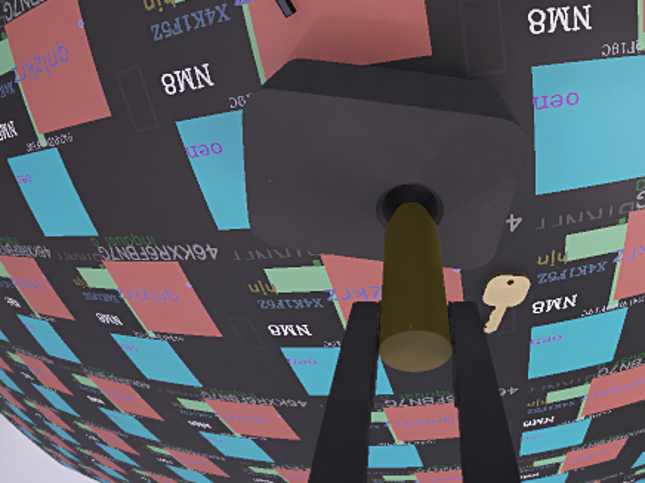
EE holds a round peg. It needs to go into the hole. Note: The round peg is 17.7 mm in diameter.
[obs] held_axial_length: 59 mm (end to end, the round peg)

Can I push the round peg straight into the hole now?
Yes. It's lined up and straight, so guide it straight in.
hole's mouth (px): x=409, y=211
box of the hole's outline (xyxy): [381, 187, 438, 233]
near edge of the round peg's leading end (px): x=411, y=202
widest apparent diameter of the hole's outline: 57 px
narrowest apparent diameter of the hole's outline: 47 px
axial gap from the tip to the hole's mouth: 1.3 mm
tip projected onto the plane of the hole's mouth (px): x=411, y=213
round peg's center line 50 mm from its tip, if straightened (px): x=409, y=325
